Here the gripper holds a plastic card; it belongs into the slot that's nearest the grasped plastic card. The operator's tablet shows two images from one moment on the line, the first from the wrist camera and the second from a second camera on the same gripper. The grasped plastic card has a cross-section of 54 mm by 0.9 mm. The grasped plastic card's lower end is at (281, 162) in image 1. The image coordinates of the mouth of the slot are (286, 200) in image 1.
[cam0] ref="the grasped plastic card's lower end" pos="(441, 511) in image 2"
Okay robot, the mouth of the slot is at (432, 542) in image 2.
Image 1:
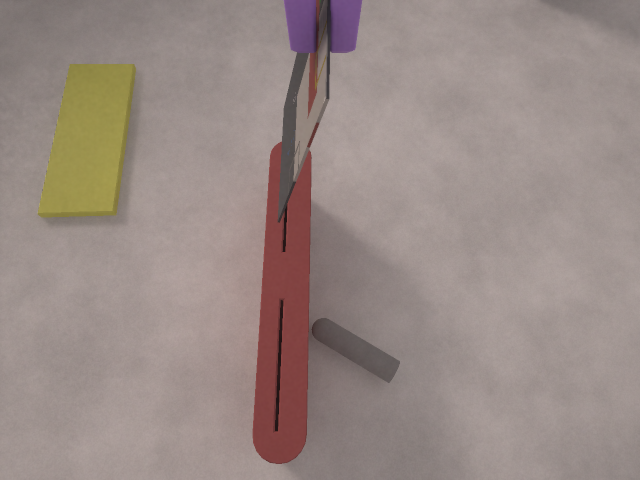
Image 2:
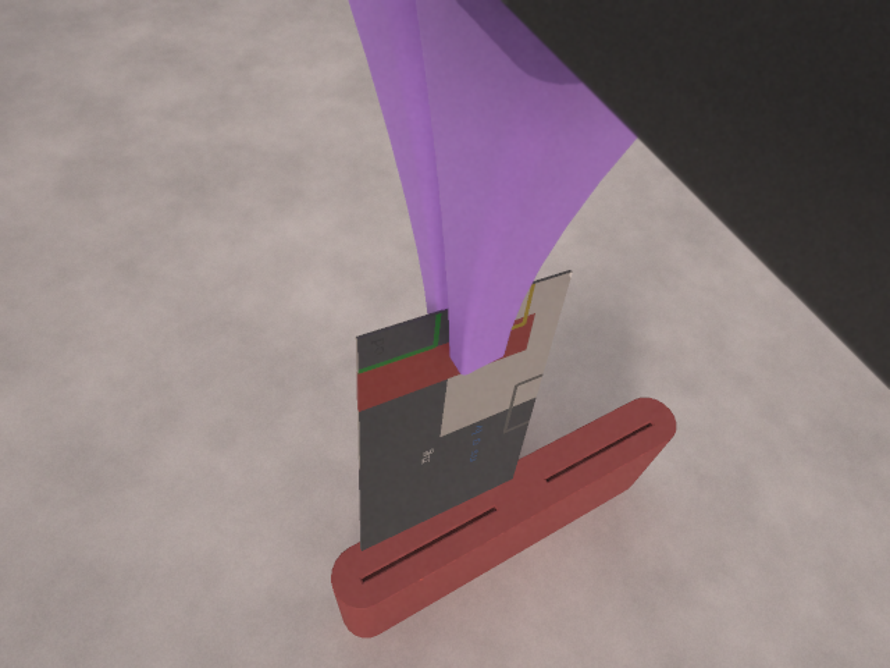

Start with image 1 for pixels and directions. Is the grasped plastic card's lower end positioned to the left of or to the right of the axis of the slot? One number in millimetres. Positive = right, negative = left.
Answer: -1.5

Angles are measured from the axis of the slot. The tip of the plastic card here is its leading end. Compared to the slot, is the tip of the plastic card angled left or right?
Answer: Left.

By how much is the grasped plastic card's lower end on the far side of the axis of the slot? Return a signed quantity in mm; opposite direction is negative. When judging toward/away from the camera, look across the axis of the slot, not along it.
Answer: -0.2

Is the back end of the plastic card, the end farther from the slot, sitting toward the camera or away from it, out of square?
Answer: Toward the camera
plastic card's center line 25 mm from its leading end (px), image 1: (290, 132)
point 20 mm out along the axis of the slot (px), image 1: (285, 180)
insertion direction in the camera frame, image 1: [-0.07, 0.39, 0.92]
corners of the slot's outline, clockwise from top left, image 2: (364, 576), (492, 507), (494, 510), (365, 580)
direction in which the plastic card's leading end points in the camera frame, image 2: [-0.09, 0.73, 0.68]
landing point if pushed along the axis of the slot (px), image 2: (434, 545)
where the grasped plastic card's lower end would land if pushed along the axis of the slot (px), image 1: (283, 201)
